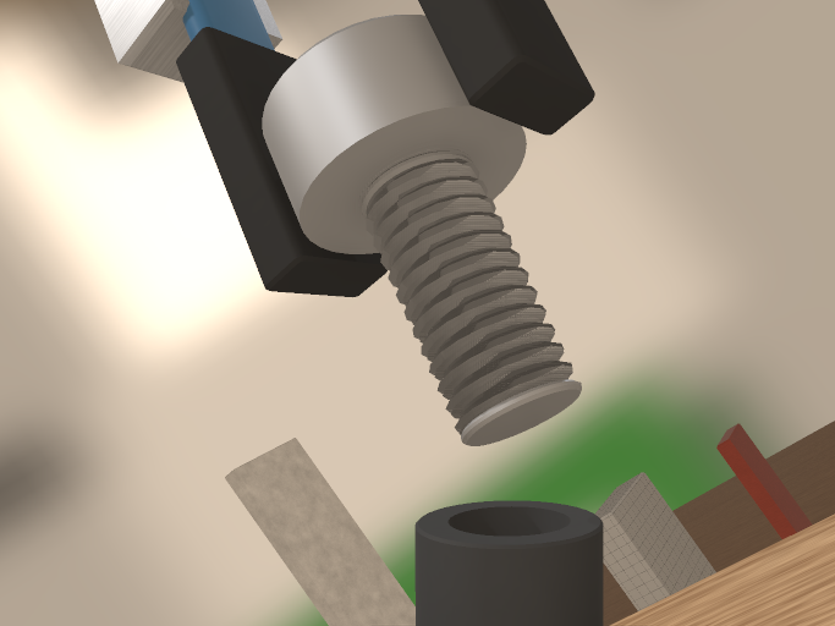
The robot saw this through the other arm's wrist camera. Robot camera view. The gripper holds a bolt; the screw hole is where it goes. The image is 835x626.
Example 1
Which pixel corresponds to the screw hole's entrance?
(509,520)

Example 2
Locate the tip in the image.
(524,418)

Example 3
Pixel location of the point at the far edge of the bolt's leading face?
(531,428)

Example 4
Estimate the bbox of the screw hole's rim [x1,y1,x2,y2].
[448, 506, 570, 536]

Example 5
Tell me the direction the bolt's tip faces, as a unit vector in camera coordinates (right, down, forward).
[0.42, 0.88, -0.25]

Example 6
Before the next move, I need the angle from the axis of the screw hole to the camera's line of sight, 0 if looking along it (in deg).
76°

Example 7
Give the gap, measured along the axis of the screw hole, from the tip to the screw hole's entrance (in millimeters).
15 mm

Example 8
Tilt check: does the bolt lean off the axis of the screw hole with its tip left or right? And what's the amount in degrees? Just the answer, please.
right, 24°

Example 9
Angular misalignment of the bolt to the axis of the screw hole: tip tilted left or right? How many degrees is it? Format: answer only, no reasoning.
right, 24°

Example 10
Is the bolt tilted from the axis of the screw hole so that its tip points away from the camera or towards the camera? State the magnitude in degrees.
towards, 20°

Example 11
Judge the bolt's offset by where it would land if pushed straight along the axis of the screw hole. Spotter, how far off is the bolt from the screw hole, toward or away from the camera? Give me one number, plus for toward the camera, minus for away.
+13 mm

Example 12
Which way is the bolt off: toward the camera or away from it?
Toward the camera, 13 mm.
